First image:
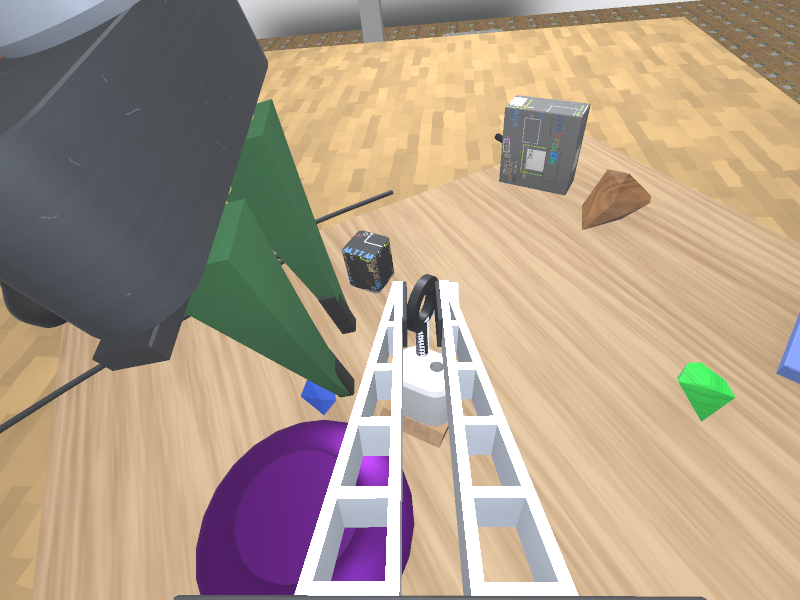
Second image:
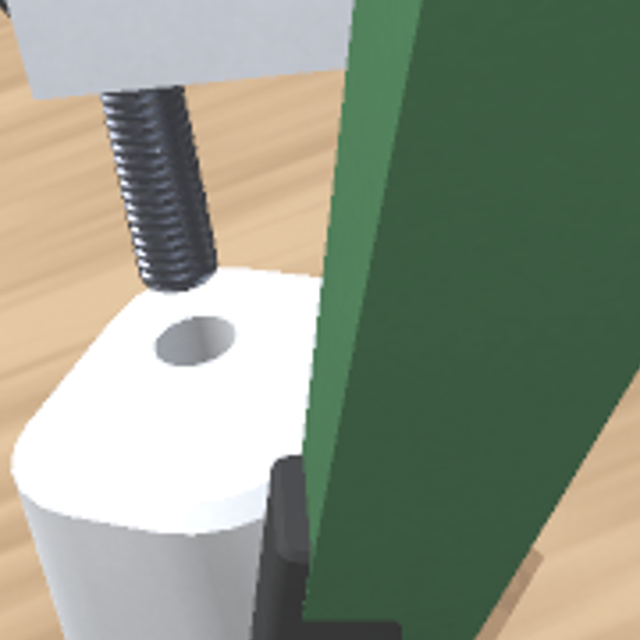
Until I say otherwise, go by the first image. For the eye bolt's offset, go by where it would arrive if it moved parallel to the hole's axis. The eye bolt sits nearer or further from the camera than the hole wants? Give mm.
Nearer, 1.4 mm.
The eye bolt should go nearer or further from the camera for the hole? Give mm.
Further, 1.4 mm.
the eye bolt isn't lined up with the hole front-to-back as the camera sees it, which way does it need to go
back, away from the camera
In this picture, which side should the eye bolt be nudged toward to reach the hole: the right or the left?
It should be nudged toward the right.
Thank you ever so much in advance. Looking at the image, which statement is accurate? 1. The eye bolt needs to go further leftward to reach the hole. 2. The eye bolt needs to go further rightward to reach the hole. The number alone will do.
2
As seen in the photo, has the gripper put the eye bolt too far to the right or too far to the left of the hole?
It has put it too far to the left.
